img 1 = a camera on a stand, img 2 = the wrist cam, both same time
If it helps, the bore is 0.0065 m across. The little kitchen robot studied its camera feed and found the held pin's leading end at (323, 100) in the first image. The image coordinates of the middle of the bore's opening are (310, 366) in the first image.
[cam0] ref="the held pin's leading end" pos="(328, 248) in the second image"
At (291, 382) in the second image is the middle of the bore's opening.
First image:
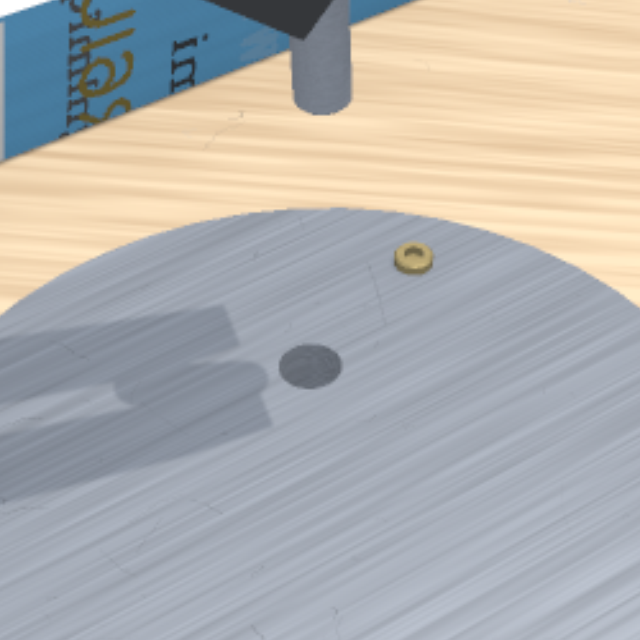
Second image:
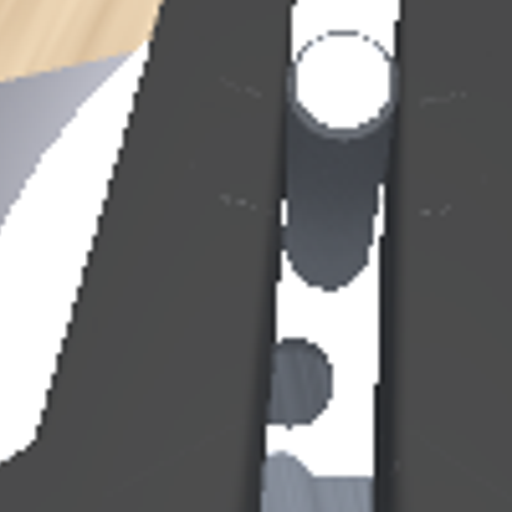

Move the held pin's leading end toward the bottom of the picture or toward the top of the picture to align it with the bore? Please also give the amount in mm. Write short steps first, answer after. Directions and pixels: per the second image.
Leading end at (328, 248), bore at (291, 382)
Gap along the axis ≈ 34.9 mm
Pushed straight in, it lands at (320, 361)
Its miss has a component of 20.9 px toward the top of the picture
Scale that way ≈ 14.18 px/mm
Offset = 20.9 / 14.18 = 1.5 mm
=> 1.5 mm down
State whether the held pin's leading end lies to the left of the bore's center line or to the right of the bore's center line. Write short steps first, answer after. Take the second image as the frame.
Leading end at (328, 248), bore at (291, 382)
Gap along the axis ≈ 34.9 mm
Pushed straight in, it lands at (320, 361)
Its miss has a component of 28.1 px to the right
Scale that way ≈ 13.46 px/mm
Offset = 28.1 / 13.46 = 2.1 mm
=> Right
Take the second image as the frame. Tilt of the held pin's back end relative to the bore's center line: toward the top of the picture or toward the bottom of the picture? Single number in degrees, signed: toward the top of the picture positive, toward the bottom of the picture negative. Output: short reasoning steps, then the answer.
Leading end at (328, 248)
30 mm back along its center line: (340, 113)
If it were straight, that would be at (338, 101)
The difference has a component of 12.1 px toward the bottom of the picture
At about 19.97 px/mm, that's 12.1 / 19.97 = 0.6 mm
Its back end leans asin(0.6 / 30) = 1° that way, so its leading end points toward the top of the picture
=> -1
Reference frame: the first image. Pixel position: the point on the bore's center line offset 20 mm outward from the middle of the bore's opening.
(304, 217)
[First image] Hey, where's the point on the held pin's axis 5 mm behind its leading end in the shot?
(320, 55)
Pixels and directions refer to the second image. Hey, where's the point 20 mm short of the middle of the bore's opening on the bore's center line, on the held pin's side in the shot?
(292, 324)
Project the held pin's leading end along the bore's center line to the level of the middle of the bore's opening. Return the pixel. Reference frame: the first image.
(330, 376)
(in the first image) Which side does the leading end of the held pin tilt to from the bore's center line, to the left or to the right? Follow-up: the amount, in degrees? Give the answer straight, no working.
1 degree right
